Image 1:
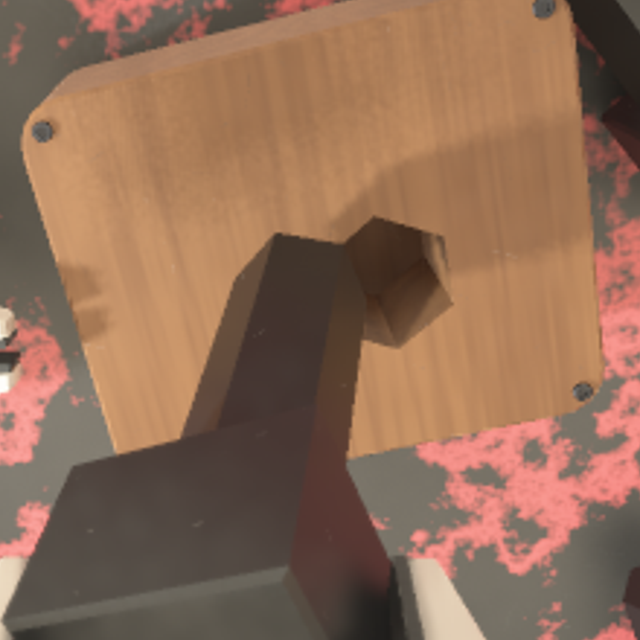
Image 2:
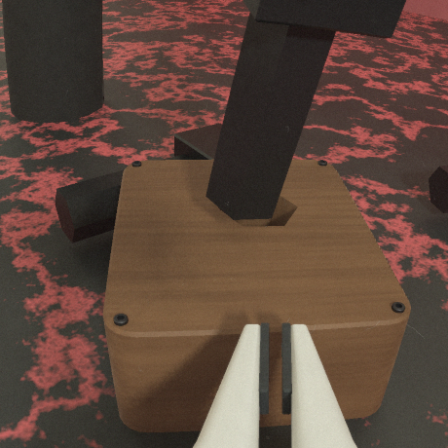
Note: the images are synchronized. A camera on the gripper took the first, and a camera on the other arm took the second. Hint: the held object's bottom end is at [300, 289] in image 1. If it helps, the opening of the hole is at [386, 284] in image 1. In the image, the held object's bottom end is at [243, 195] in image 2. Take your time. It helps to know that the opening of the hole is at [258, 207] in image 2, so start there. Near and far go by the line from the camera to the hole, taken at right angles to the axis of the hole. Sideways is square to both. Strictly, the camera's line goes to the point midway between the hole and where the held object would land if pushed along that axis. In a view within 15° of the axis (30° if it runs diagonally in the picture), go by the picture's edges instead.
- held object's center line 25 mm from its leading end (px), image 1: [283, 361]
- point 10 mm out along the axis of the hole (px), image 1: [394, 301]
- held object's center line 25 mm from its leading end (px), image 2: [261, 133]
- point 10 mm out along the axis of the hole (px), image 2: [260, 183]
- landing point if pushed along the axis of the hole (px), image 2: [241, 233]
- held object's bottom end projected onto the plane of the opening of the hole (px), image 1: [295, 265]
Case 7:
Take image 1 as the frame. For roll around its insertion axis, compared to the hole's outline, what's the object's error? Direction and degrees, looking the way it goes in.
Counterclockwise 10°
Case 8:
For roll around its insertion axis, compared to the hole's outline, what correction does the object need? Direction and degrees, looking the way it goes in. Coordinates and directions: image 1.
Clockwise 10°
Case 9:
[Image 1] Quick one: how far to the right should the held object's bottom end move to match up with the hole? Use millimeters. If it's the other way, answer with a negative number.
16
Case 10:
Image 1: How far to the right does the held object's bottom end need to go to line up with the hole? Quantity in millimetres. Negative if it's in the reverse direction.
16
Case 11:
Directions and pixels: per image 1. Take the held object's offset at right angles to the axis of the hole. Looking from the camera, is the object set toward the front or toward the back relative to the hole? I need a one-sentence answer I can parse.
It is set toward the front.
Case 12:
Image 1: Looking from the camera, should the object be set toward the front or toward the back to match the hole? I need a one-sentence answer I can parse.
It should be set toward the back.
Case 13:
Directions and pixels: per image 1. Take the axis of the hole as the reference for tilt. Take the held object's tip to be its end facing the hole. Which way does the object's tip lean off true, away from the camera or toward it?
Toward
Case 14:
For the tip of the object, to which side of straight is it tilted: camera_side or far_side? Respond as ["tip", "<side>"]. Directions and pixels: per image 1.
["tip", "camera_side"]
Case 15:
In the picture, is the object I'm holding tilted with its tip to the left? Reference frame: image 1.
No
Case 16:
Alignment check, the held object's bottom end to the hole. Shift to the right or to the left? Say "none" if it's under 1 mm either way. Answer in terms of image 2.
right
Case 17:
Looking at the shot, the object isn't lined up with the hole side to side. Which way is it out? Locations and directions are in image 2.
Left
